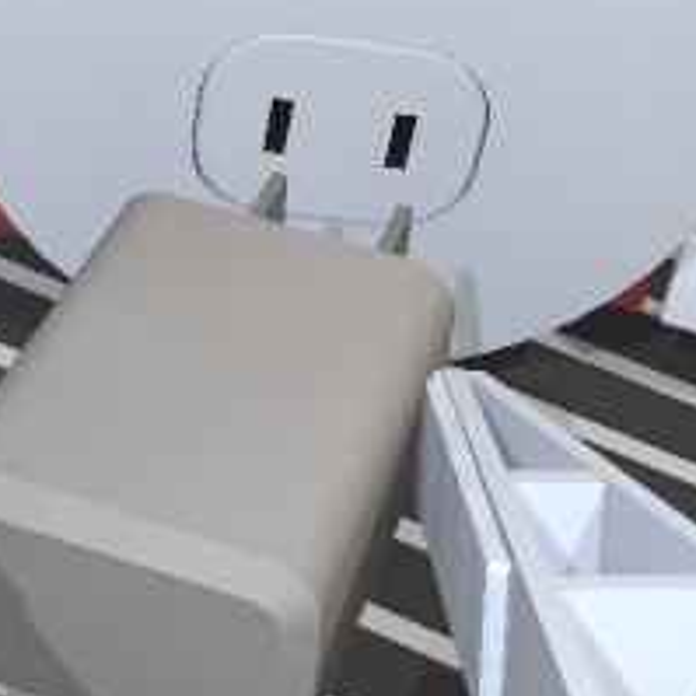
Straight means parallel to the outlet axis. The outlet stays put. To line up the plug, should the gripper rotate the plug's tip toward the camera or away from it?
Rotate the tip 4.2° toward the camera.
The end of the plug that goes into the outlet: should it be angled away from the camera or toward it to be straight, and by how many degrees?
Toward the camera, 4.2°
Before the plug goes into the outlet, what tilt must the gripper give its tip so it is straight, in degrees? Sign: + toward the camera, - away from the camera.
+4.2°
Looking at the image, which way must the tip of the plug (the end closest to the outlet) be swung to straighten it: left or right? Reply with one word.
left
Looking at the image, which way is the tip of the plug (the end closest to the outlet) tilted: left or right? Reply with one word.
right
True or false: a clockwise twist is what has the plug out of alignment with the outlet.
False
